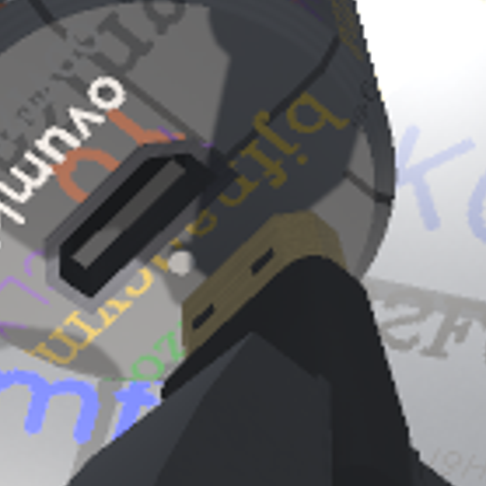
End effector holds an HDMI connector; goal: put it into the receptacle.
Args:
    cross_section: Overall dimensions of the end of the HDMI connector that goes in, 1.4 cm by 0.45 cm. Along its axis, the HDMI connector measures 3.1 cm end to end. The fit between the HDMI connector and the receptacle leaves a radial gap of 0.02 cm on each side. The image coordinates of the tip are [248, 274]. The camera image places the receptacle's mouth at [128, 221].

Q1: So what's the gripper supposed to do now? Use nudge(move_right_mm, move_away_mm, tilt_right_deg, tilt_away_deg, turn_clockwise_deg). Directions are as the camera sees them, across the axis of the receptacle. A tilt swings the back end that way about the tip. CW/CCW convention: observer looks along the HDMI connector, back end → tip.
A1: nudge(-8.5, -4.3, -2, 3, -1)
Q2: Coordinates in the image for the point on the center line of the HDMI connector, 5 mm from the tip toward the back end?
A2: [256, 312]
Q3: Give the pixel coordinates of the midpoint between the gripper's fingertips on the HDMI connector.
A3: [286, 471]
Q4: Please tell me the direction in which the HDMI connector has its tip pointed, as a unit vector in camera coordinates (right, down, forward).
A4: [-0.13, -0.64, 0.76]
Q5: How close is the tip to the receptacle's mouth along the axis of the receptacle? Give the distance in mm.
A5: 1.9 mm
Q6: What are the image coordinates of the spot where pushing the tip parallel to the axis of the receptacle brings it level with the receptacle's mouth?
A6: [246, 260]
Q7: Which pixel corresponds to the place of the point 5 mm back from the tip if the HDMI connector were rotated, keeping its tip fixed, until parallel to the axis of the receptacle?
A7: [253, 315]
